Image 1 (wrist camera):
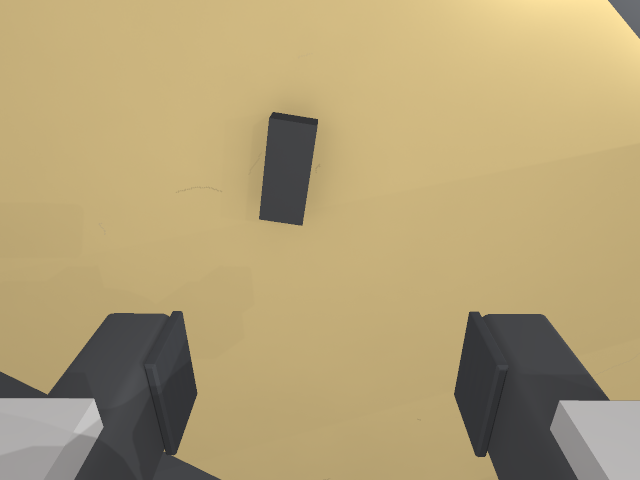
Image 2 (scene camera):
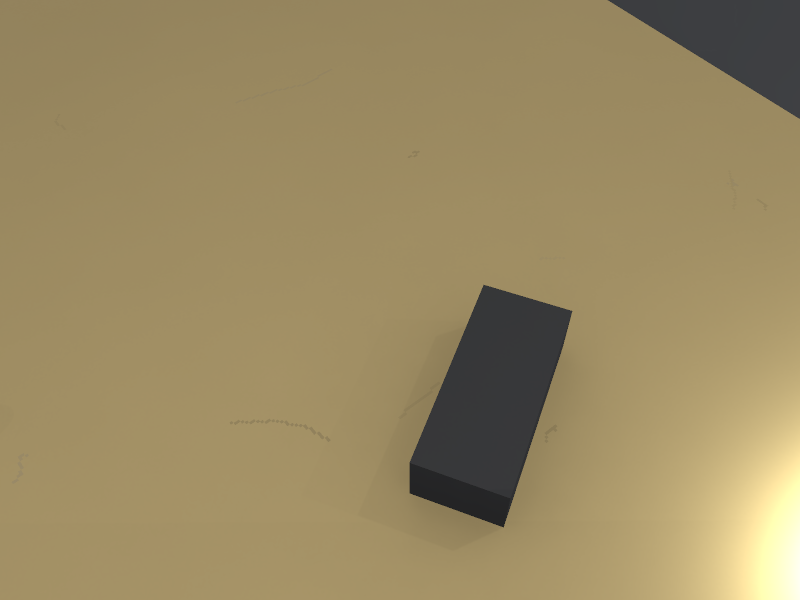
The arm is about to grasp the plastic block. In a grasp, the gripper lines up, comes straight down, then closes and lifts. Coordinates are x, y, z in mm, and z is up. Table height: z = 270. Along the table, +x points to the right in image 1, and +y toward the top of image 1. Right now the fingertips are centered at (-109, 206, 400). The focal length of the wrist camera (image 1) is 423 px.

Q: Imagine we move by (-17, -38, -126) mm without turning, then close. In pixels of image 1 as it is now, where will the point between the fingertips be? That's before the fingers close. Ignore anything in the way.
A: (292, 245)

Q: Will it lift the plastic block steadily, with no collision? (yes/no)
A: no

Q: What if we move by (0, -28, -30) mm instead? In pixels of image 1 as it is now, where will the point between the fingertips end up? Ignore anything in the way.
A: (323, 356)
